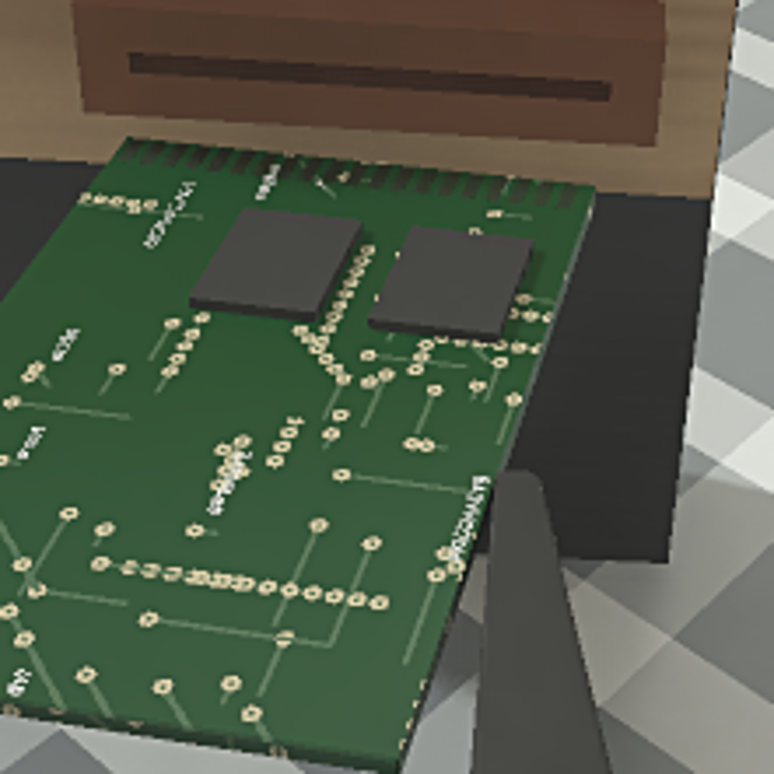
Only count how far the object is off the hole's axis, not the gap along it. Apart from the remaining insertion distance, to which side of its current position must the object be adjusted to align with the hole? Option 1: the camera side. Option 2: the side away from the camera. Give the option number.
1
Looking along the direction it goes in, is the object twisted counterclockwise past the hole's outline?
Yes.
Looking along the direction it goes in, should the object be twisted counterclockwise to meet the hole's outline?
No.
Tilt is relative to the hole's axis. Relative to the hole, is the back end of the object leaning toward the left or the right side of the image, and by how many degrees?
Toward the left side, 10 degrees
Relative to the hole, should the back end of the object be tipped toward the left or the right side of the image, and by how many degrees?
Toward the right side, 10 degrees
